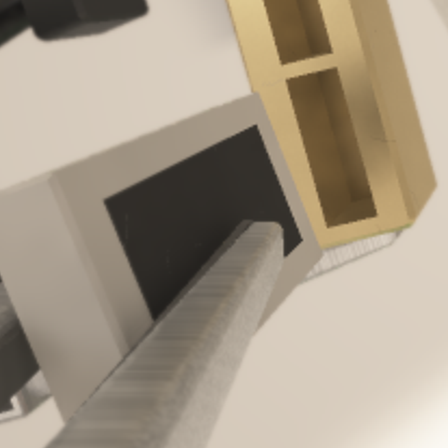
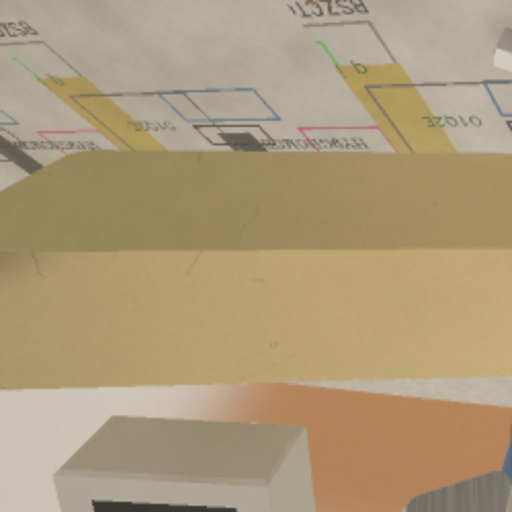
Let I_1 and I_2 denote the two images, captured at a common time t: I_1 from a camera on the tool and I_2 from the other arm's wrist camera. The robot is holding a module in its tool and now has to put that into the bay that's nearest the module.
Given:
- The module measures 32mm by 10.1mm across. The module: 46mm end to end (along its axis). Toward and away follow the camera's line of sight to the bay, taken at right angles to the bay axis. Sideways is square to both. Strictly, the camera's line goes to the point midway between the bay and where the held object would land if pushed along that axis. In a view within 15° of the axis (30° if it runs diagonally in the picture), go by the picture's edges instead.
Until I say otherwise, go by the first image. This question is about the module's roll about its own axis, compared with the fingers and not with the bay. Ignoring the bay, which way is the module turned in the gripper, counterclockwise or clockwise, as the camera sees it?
It's turned counterclockwise in the gripper.
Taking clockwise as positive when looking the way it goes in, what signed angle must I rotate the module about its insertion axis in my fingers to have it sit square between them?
21°
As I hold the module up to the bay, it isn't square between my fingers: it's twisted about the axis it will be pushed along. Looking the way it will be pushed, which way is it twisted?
Counterclockwise
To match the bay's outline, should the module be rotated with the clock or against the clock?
with
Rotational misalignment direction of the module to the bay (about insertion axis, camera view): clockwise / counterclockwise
counterclockwise
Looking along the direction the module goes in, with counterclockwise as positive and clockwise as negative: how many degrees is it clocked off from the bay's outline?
6°
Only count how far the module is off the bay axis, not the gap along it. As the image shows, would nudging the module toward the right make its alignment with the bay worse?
No
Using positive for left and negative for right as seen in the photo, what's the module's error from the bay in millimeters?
+4.1 mm
